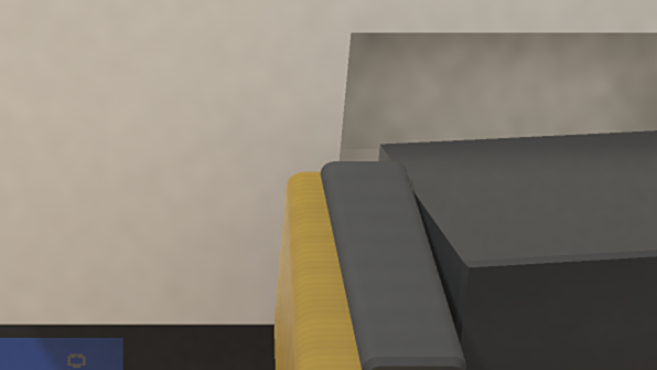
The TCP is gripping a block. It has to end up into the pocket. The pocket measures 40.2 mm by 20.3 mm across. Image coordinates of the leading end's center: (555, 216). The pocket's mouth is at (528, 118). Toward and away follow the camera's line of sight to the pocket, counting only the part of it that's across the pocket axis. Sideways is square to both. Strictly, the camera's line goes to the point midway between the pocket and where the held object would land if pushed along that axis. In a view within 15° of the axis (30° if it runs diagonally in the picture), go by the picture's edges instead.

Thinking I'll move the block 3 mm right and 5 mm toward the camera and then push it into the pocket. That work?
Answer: Not yet. Swing the block's tail end 8° left, pivoting on its leading end. Then make that move, and guide it straight in.
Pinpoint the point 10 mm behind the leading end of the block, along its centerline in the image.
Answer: (600, 265)
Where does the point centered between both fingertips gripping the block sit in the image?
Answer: (599, 255)
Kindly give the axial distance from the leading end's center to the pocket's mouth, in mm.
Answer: 11
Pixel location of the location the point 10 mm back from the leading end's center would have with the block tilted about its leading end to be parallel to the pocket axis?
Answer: (587, 274)
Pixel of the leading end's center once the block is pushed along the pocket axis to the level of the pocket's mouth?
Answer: (524, 160)
